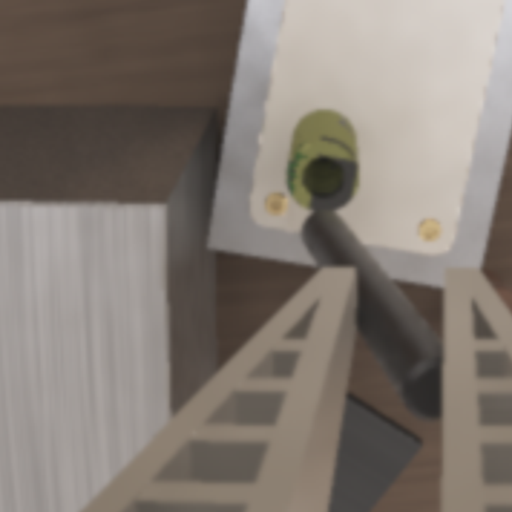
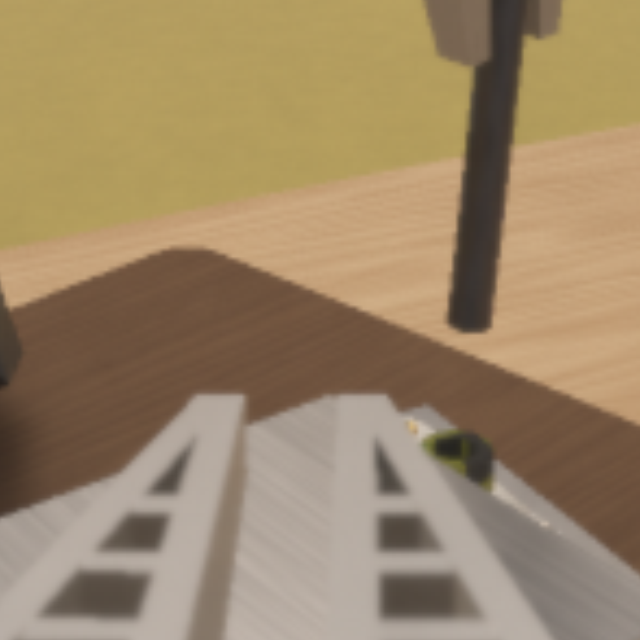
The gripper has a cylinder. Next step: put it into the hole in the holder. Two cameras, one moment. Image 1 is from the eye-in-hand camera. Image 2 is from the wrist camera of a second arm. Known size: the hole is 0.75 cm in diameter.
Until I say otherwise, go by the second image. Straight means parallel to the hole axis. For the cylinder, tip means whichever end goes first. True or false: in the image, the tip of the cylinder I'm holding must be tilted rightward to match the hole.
True

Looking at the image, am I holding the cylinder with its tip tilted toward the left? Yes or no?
Yes

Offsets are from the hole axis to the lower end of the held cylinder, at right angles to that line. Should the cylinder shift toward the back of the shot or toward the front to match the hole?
Toward the back

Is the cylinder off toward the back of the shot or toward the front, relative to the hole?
Toward the front

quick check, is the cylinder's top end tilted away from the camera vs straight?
yes

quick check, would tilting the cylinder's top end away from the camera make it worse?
yes
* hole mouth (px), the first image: x=323, y=178
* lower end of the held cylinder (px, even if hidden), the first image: x=322, y=230
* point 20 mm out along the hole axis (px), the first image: x=322, y=207
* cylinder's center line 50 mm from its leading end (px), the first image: x=392, y=328
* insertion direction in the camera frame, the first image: [-0.09, -0.32, 0.94]
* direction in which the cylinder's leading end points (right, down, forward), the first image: [-0.26, -0.28, 0.92]
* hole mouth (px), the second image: x=454, y=447
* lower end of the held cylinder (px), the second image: x=468, y=328
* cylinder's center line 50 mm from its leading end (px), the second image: x=503, y=14
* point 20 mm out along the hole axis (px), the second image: x=454, y=339
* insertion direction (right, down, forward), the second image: [0.02, 0.88, 0.48]
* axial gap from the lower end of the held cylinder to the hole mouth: 23.0 mm
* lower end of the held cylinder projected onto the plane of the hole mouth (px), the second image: x=467, y=454
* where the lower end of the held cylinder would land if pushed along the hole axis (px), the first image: x=323, y=195
